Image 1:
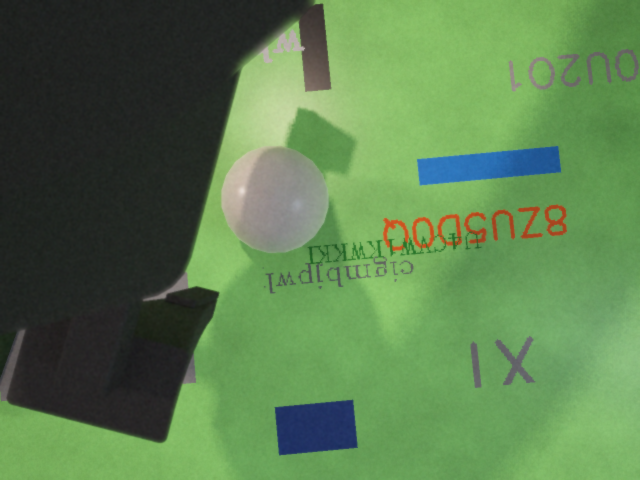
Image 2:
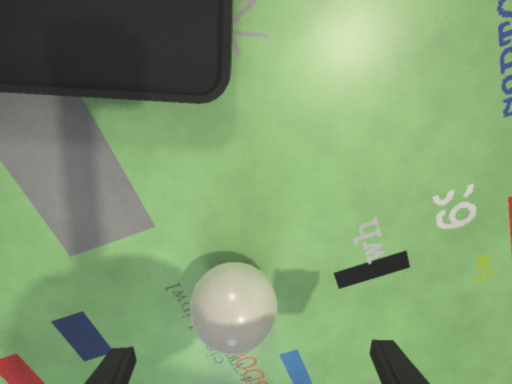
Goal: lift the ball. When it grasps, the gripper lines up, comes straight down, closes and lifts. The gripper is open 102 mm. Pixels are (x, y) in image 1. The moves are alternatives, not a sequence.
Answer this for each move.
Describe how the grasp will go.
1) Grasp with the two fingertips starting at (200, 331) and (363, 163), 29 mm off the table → A finger catches its edge, and pushes it aside.
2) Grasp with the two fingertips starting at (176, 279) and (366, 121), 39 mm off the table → It slips out of the fingers as they lift.
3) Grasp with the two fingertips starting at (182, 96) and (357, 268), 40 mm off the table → It slips out of the fingers as they lift.
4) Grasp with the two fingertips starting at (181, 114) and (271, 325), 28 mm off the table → A finger catches its edge, and pushes it aside.
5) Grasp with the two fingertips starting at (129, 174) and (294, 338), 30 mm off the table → The fingers miss it, and close on air.
